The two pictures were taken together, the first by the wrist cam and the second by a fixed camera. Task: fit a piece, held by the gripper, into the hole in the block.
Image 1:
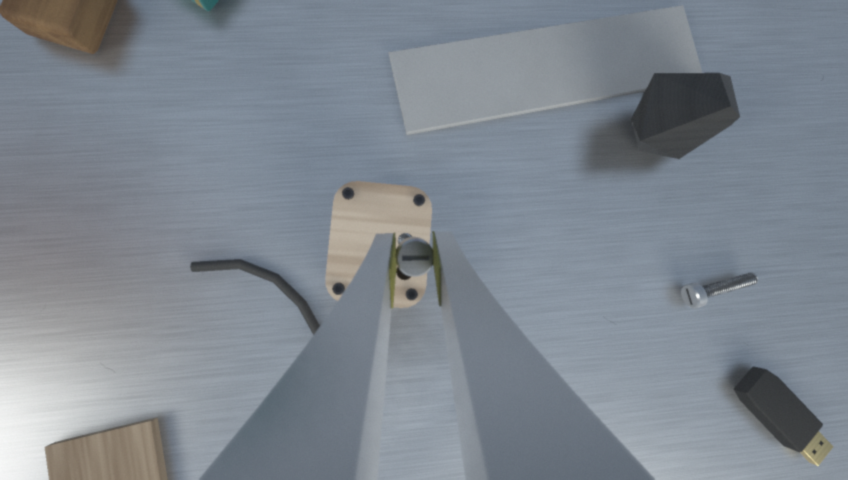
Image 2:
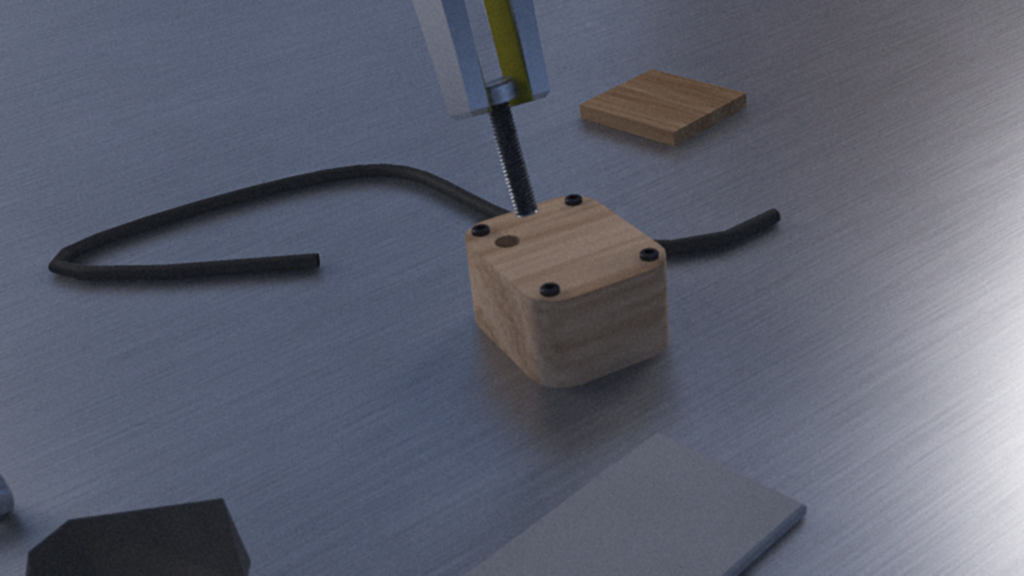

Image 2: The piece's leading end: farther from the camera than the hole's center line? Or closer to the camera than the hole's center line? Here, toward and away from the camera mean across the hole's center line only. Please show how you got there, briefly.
Tip at (527, 213), hole at (507, 241)
Gap along the axis ≈ 12.3 mm
Pushed straight in, it lands at (531, 256)
Its miss has a component of 17.7 px closer to the camera
Scale that way ≈ 1.89 px/mm
Offset = 17.7 / 1.89 = 9.4 mm
Final answer: Closer

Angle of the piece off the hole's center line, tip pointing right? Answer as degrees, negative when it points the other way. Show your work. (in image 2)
Tip at (527, 213)
30 mm back along its center line: (495, 96)
If it were straight, that would be at (516, 100)
The difference has a component of 20.3 px left
At about 4.22 px/mm, that's 20.3 / 4.22 = 4.8 mm
Its rear end leans asin(4.8 / 30) = 9° that way, so its tip points right
Final answer: 9

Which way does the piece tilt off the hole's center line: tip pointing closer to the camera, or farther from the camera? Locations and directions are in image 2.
Closer

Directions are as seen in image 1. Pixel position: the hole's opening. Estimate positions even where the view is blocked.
(404, 271)

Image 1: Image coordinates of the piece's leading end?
(405, 240)

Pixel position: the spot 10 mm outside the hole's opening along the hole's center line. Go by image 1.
(406, 270)

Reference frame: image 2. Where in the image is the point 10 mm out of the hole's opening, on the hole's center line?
(503, 207)

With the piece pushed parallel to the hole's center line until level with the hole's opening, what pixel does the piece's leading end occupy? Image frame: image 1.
(403, 243)

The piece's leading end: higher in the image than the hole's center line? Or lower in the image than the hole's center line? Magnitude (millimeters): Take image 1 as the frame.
11.0 mm higher
